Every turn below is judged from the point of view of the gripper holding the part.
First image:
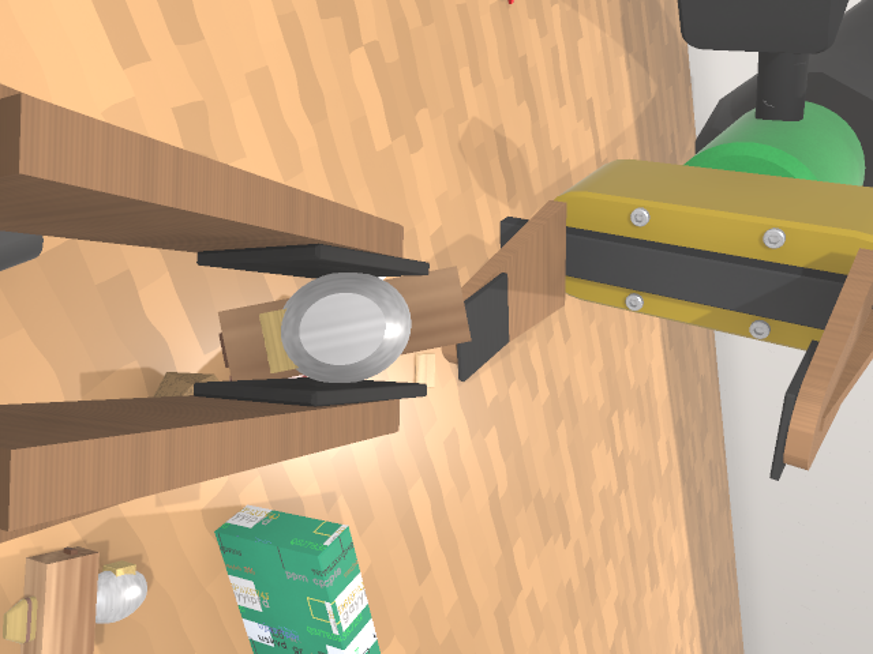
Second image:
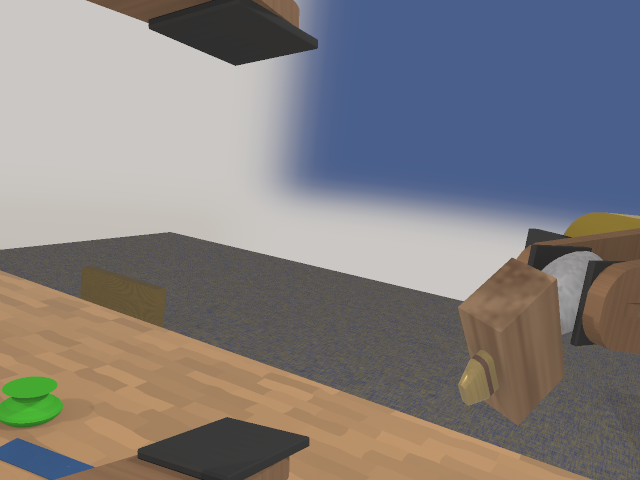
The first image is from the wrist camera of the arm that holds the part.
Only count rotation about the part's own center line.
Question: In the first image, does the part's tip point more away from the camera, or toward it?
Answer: away
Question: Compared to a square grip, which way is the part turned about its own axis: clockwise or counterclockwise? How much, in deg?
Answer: counterclockwise, 12.5°
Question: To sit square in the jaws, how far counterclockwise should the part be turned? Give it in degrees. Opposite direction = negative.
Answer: -12.5
